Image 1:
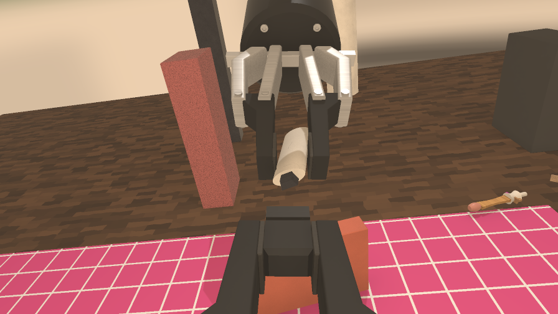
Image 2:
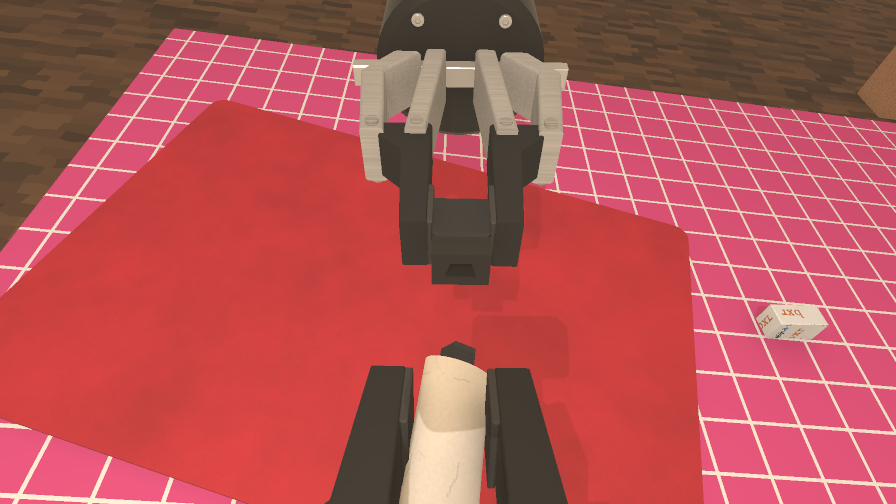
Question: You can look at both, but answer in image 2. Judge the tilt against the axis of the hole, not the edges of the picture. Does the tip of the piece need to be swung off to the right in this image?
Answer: No.
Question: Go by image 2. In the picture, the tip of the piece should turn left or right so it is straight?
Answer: left
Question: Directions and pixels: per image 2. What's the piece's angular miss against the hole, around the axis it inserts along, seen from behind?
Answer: 26 degrees clockwise
